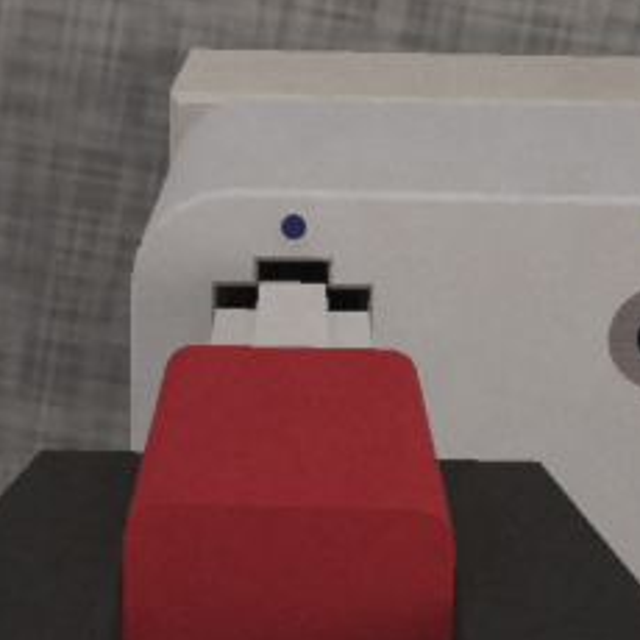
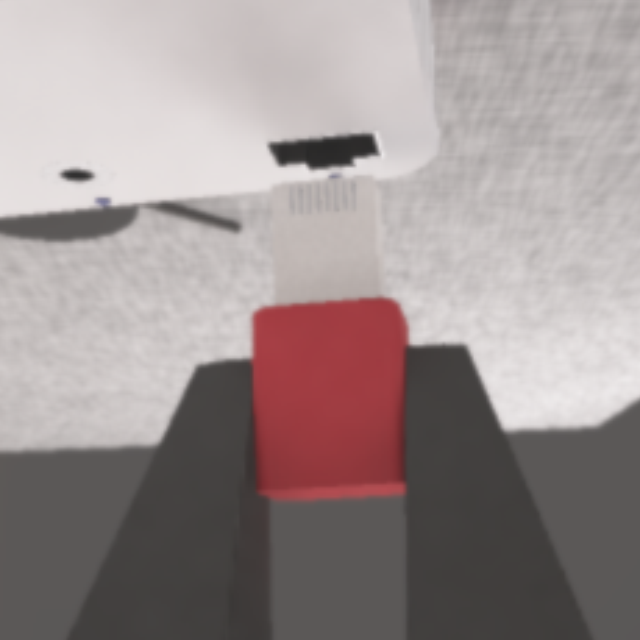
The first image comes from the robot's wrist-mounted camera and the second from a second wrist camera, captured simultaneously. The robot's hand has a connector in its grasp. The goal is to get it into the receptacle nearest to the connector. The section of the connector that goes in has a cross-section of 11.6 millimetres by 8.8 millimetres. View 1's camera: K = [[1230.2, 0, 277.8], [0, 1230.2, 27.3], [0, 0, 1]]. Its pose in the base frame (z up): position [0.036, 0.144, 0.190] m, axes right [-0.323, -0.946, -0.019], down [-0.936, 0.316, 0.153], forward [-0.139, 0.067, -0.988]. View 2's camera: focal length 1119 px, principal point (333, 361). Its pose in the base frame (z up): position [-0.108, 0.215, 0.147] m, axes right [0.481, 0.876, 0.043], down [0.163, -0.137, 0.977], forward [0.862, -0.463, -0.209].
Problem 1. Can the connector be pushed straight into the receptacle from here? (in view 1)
Yes. It's lined up and straight, so push it straight in.
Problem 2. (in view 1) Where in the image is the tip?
(291, 350)
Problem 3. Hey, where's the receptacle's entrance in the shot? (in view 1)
(291, 329)
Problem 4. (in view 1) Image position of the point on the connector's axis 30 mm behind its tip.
(287, 580)
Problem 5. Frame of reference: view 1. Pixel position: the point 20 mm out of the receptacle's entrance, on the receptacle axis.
(289, 452)
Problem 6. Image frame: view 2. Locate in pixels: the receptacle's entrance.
(324, 149)
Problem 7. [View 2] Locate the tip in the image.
(326, 188)
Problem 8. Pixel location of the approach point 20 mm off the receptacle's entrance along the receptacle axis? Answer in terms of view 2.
(332, 317)
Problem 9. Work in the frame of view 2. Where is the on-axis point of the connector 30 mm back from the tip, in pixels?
(337, 448)
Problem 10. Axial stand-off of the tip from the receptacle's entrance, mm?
5 mm
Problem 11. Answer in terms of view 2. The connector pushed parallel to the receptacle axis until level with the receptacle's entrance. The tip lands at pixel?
(325, 150)
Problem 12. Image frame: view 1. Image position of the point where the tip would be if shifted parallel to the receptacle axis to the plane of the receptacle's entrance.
(291, 326)
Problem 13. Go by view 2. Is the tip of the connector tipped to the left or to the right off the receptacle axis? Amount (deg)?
0°
